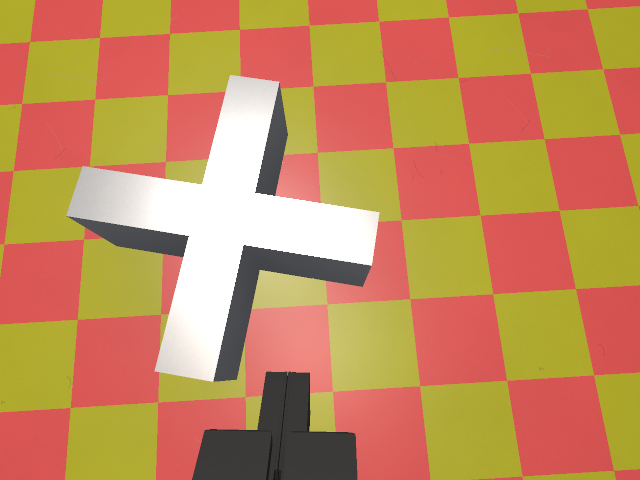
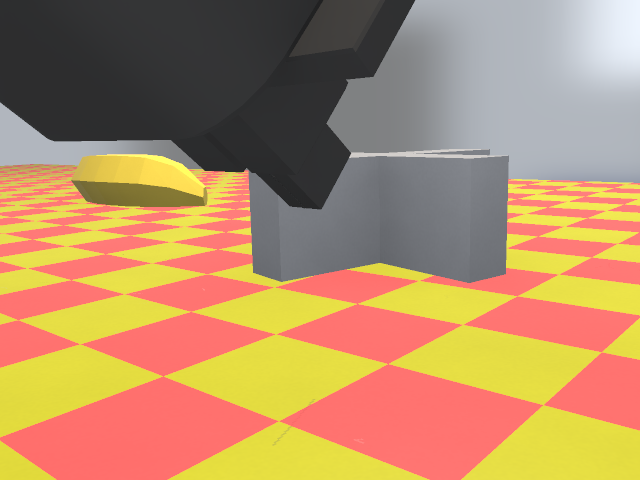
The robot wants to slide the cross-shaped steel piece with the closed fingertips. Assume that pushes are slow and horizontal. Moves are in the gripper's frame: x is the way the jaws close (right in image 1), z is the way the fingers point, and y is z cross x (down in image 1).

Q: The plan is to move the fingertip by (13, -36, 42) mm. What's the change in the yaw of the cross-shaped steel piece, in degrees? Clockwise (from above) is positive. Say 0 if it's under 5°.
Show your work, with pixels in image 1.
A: The push goes from (289, 392) to (337, 204).
In image 1, it goes mostly up.
The center of mass is at (233, 231). Projected to the push's height, it's at (225, 218).
The push's line passes right of the center of mass.
Pushing up, right of the center of mass, turns it counterclockwise.
Answer: -23
